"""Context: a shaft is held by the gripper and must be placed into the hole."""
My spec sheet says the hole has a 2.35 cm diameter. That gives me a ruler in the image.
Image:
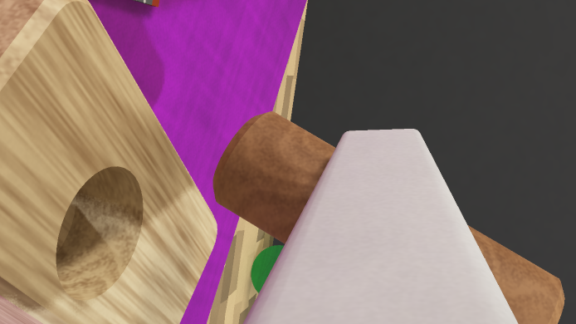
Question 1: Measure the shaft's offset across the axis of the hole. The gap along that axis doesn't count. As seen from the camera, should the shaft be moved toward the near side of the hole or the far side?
near

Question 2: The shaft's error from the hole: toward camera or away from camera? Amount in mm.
Away from camera, 17.8 mm.

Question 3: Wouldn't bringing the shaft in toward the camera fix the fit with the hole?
Yes

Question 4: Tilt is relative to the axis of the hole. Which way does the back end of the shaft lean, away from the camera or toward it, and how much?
Away from the camera, 7.3 degrees.

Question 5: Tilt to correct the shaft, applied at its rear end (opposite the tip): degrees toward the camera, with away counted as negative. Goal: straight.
7.3°

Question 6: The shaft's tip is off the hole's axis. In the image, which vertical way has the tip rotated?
Up

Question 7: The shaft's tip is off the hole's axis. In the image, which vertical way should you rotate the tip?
Down

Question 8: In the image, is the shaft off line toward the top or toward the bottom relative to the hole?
Toward the top

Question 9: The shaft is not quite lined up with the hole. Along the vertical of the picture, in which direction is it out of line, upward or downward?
Upward
